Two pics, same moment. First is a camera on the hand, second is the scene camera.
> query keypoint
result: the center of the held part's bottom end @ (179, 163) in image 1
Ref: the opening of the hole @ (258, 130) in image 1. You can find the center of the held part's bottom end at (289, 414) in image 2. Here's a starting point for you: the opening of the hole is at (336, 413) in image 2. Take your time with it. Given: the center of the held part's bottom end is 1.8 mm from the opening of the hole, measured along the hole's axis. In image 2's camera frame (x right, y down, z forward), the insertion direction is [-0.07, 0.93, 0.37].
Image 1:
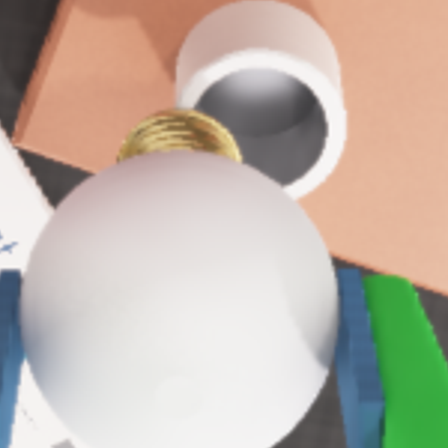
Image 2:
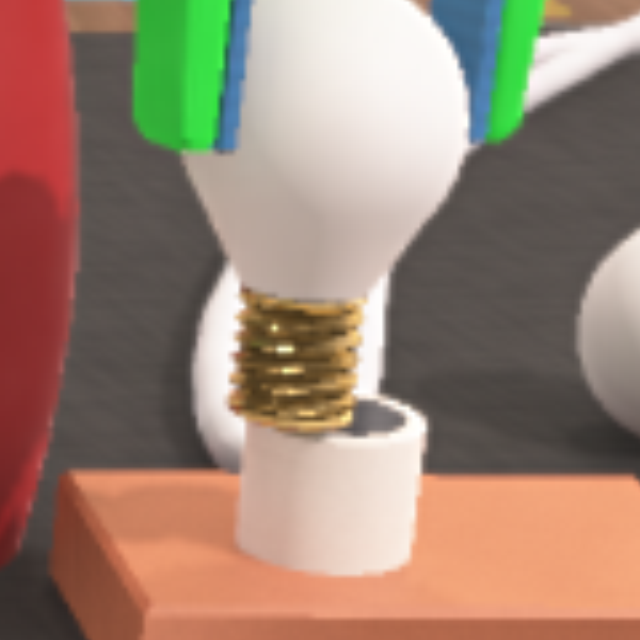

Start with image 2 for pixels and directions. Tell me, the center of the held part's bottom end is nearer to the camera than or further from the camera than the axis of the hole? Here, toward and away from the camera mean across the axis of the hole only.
nearer

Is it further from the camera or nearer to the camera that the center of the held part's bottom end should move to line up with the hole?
further

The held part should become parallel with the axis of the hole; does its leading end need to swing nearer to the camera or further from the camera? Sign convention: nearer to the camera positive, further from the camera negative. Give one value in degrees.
-2.3

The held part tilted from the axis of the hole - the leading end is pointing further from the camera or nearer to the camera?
nearer

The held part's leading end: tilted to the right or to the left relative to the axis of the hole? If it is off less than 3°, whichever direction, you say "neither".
neither
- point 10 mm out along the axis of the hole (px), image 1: (259, 172)
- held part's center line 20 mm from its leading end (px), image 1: (179, 250)
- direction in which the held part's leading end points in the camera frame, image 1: [0.00, -0.33, 0.94]
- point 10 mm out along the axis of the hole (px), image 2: (346, 324)
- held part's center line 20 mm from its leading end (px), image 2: (310, 229)
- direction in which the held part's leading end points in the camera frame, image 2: [-0.09, 0.94, 0.33]
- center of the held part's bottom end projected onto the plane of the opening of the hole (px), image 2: (287, 430)
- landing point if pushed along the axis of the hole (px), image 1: (179, 155)

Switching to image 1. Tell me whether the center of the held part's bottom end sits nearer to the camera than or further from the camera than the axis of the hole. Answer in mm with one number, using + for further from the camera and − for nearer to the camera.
3

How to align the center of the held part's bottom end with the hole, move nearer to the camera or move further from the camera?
nearer

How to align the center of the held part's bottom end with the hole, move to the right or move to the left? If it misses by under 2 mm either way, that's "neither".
right

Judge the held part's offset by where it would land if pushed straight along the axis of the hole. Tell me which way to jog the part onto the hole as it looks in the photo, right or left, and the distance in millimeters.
Right, 9 millimeters
